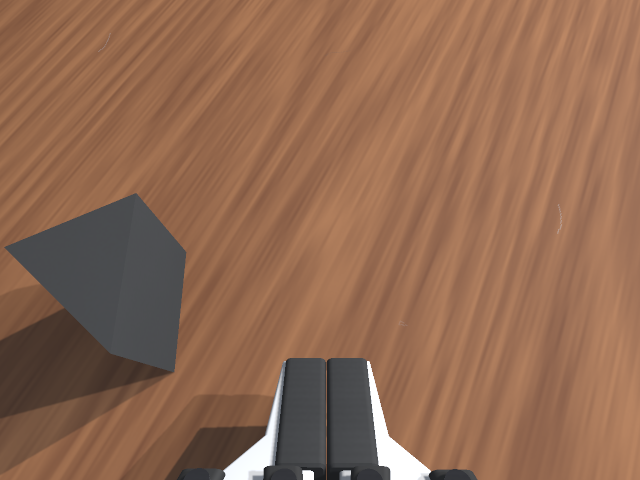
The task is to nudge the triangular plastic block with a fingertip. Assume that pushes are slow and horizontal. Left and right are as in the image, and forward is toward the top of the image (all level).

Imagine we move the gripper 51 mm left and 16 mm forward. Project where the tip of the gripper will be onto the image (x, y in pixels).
(134, 317)

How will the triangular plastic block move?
It slides, and turns clockwise by about 55° (seen from above).

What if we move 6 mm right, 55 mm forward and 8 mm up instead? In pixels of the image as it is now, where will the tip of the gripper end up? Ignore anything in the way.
(345, 174)

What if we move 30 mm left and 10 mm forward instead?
(211, 340)
